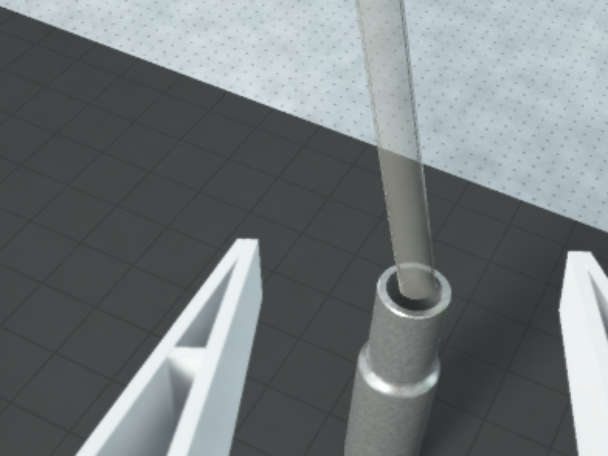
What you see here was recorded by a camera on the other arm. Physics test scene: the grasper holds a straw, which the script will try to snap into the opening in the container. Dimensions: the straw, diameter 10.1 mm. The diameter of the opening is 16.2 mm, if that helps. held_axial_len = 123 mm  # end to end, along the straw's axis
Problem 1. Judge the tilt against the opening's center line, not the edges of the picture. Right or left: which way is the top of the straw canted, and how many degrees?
Left, 13 degrees
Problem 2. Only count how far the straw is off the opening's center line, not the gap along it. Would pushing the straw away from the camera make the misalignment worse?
No
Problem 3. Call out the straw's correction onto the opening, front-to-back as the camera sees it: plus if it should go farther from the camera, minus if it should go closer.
+3.2 mm
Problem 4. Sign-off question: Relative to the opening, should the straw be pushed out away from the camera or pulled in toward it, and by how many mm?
Out away from the camera, 3.2 mm
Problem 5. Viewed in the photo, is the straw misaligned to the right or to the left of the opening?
Right
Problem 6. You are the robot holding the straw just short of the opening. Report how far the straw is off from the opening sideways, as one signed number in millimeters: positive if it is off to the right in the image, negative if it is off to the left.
+0.7 mm
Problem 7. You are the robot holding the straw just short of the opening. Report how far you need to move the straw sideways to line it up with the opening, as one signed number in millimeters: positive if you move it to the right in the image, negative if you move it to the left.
-0.7 mm
